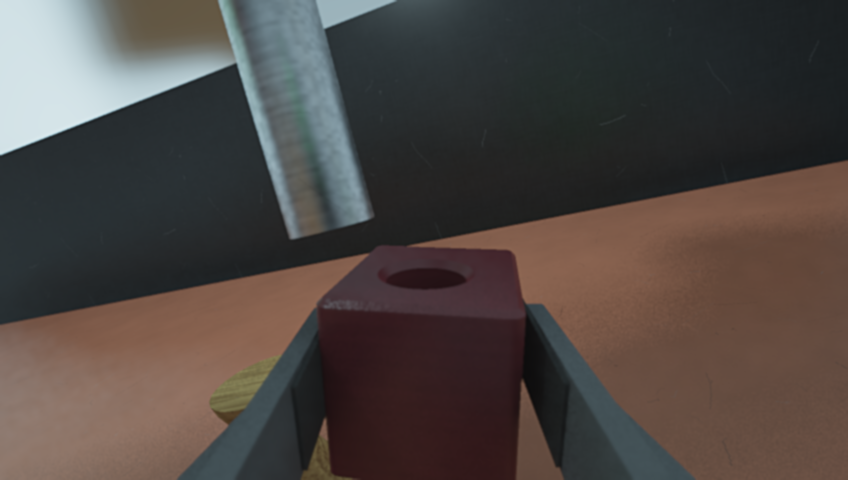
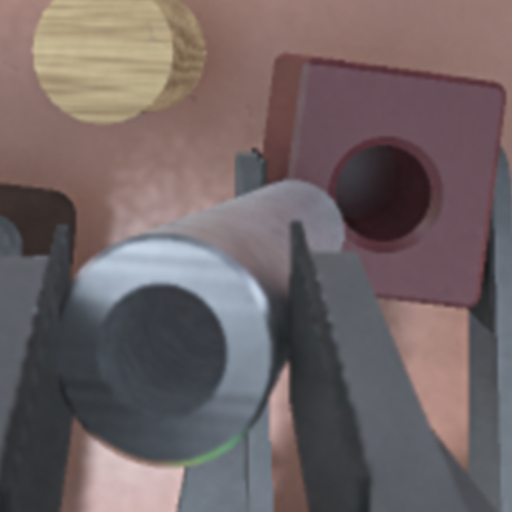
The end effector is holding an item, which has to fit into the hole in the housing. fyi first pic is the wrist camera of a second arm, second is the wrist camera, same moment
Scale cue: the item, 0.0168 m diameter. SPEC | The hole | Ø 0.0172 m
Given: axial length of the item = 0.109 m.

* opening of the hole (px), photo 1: [426, 272]
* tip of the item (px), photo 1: [332, 227]
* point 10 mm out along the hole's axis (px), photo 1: [425, 226]
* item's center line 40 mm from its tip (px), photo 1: [273, 17]
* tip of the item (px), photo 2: [292, 231]
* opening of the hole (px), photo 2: [385, 194]
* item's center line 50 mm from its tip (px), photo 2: [257, 263]
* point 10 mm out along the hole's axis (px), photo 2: [399, 203]
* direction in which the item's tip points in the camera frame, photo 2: [0.19, 0.08, 0.98]
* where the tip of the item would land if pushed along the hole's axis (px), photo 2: [283, 220]
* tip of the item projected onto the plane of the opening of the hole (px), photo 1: [336, 279]

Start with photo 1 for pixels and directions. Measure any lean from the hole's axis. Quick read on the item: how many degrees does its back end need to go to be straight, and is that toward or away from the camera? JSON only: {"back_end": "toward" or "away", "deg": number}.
{"back_end": "toward", "deg": 8}

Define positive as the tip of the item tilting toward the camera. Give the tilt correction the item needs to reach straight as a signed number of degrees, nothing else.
-8

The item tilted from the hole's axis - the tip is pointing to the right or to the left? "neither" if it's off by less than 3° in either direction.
right

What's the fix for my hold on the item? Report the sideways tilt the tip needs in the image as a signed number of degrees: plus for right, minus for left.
-13°
